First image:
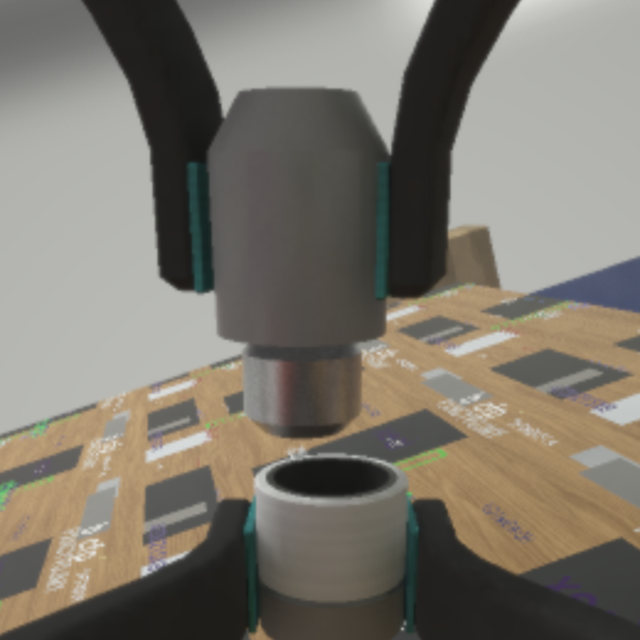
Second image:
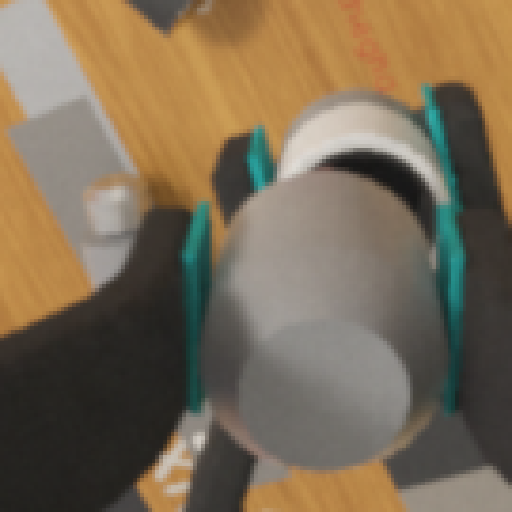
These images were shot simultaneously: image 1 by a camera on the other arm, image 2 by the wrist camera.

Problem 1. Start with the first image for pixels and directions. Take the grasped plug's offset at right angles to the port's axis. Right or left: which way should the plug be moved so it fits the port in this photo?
right

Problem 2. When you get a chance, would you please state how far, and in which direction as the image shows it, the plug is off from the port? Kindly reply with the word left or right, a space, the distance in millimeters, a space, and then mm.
left 4 mm

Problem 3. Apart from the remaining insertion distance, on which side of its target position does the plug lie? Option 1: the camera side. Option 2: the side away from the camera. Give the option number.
2

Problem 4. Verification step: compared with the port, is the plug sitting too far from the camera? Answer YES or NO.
YES

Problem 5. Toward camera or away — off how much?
2 mm away from the camera.
